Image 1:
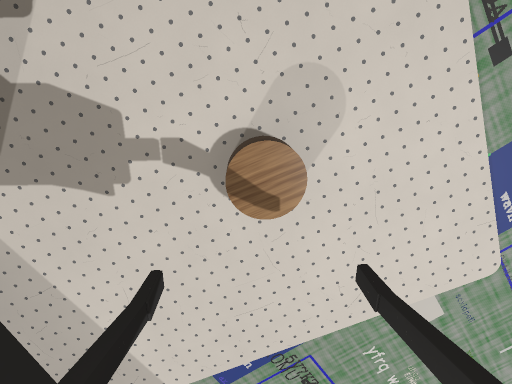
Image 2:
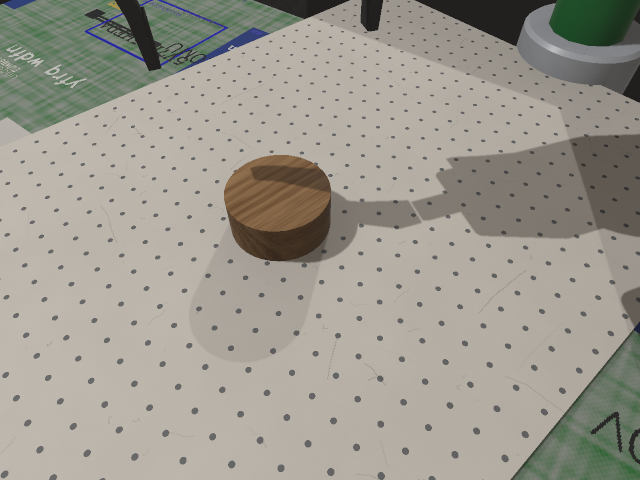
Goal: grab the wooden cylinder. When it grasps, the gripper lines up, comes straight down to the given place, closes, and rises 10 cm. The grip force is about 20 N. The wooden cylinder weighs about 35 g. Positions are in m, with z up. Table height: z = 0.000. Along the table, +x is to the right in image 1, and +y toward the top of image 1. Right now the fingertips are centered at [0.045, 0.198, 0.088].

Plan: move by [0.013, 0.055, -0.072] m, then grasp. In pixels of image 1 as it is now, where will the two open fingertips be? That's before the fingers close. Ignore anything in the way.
[203, 142] and [342, 141]

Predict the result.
A finger catches its edge, and pushes it aside.
